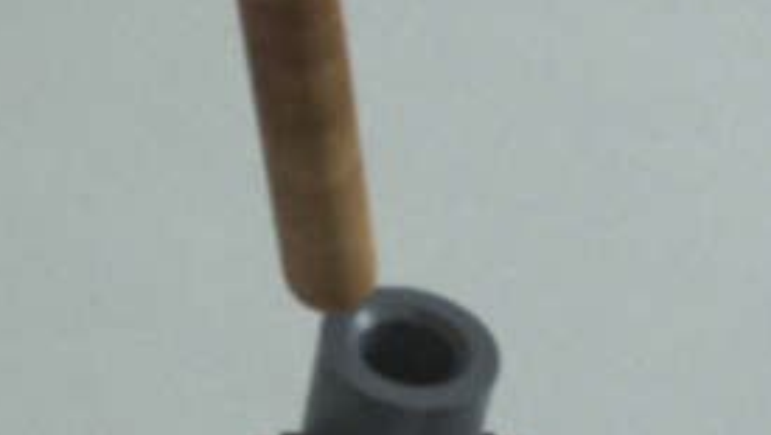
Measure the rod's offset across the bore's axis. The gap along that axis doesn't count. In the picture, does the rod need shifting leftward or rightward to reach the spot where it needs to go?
It needs shifting rightward.
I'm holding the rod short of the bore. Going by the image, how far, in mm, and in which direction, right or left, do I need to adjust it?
5.8 mm, right
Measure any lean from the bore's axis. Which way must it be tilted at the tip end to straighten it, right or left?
left
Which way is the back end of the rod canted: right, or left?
It's canted left.
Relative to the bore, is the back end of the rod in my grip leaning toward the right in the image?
No
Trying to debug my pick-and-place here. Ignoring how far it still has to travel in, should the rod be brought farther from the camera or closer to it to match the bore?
Closer
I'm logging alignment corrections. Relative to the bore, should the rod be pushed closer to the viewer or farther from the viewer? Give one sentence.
It should be pushed closer to the viewer.
